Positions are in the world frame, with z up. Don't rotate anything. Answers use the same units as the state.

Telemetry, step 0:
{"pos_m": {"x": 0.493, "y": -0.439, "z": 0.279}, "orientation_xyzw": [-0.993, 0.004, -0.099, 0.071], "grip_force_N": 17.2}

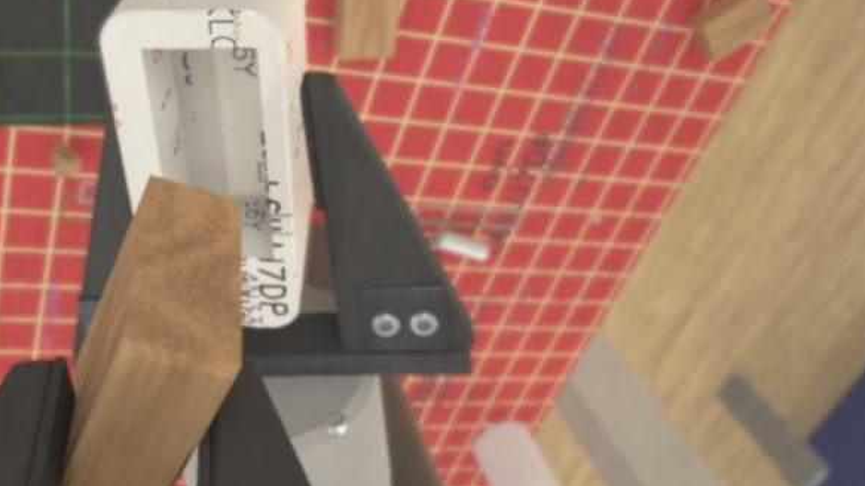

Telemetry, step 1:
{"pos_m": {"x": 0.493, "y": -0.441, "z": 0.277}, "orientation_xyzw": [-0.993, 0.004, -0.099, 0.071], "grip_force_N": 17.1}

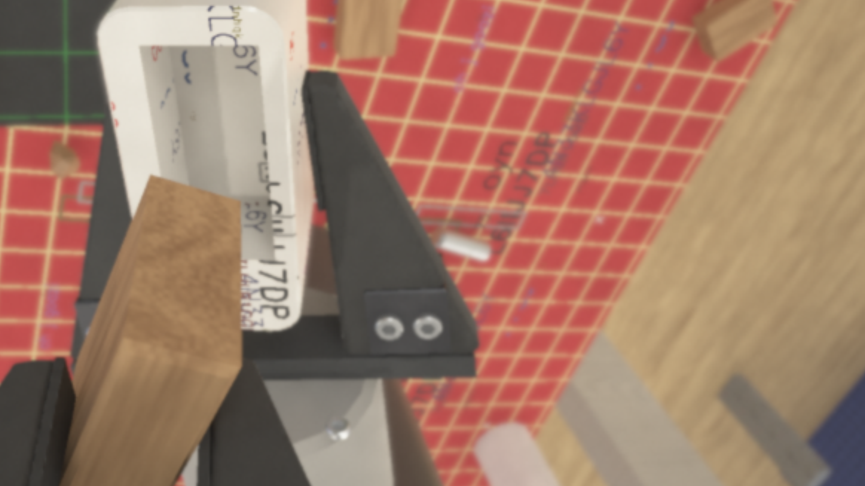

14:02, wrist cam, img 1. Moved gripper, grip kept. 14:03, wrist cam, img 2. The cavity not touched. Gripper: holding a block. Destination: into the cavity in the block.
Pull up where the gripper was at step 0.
{"x": 0.493, "y": -0.439, "z": 0.279}
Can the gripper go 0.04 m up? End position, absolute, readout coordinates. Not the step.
{"x": 0.493, "y": -0.441, "z": 0.317}
